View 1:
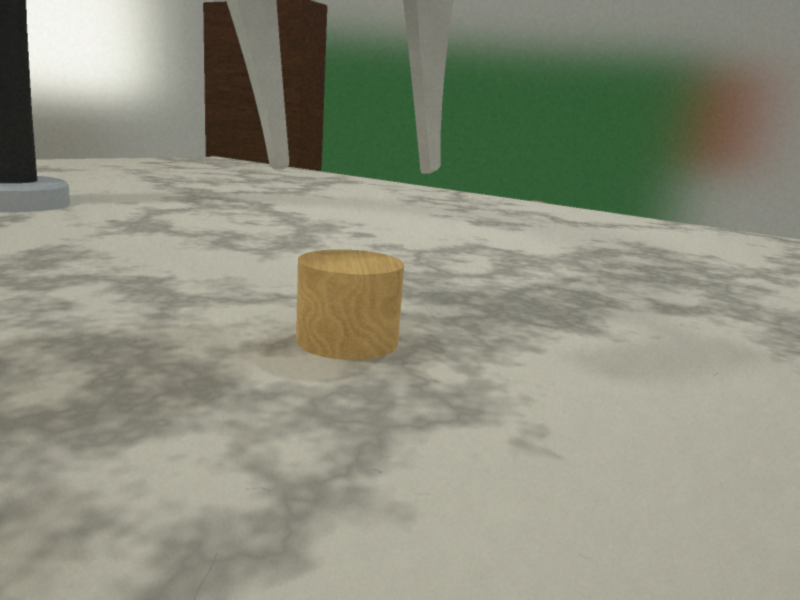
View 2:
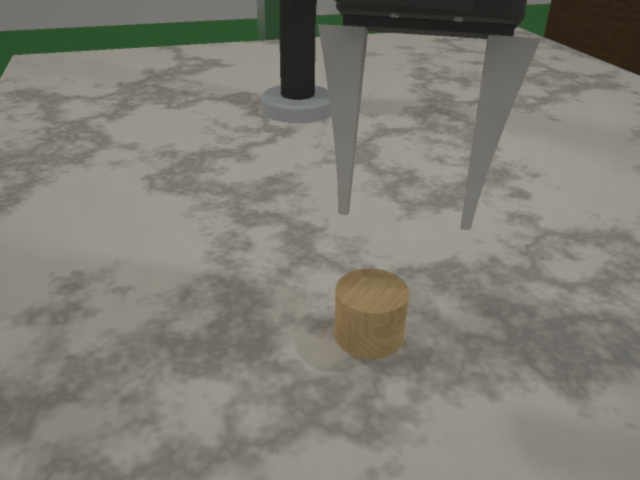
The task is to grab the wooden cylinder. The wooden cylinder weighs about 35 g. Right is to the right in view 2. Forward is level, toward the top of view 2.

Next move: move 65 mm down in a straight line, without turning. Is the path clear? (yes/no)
yes
